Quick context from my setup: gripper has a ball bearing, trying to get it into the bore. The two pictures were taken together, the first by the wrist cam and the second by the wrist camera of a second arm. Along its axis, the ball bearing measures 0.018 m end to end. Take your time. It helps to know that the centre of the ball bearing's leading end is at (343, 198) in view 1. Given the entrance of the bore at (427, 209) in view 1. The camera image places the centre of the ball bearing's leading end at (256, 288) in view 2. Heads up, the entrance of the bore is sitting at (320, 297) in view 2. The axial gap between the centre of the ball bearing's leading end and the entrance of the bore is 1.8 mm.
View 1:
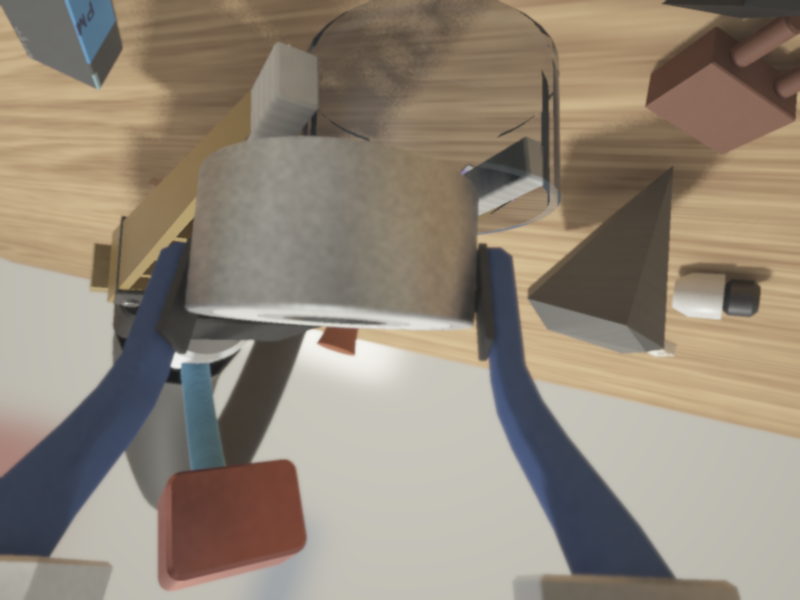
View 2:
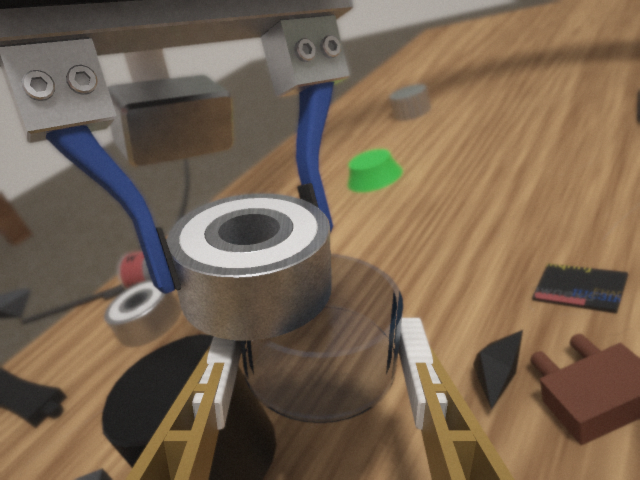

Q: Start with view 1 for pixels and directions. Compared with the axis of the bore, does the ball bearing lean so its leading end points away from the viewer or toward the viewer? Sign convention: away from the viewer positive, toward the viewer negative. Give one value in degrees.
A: 1
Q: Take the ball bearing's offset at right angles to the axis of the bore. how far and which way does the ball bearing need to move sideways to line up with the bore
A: 13 mm right
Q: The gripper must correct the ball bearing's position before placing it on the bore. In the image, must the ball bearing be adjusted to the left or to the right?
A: To the right
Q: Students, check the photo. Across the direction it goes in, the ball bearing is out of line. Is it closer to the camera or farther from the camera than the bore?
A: Closer
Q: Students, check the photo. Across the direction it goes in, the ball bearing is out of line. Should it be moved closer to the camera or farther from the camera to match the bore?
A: Farther
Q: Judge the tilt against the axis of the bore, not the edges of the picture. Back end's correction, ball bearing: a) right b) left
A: a
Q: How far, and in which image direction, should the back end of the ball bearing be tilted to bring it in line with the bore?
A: 2° to the right
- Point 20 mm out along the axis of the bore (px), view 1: (425, 324)
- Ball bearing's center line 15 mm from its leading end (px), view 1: (337, 297)
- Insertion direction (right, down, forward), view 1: [0.02, -1.00, 0.09]
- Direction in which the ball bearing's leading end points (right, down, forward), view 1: [0.05, -0.99, 0.11]
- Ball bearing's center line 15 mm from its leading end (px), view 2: (250, 240)
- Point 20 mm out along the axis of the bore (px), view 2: (320, 232)
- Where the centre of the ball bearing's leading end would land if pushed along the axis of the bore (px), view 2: (257, 293)
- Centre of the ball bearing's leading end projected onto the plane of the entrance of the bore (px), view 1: (344, 186)
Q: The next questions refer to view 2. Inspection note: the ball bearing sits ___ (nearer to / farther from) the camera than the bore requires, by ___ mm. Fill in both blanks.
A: Farther from, 3 mm
